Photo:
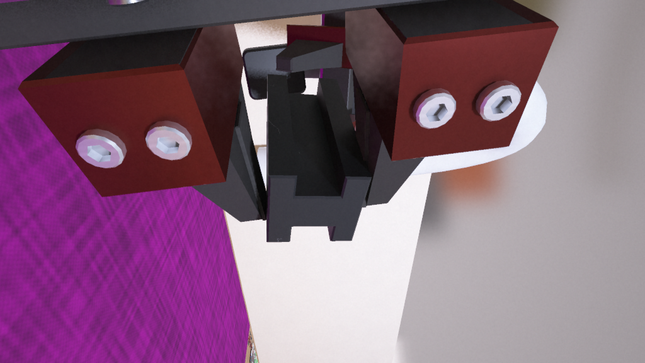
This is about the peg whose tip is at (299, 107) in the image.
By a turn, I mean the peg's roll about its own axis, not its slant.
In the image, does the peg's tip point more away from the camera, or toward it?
away
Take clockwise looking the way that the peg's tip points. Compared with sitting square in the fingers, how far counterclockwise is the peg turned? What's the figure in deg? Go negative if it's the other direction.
-12
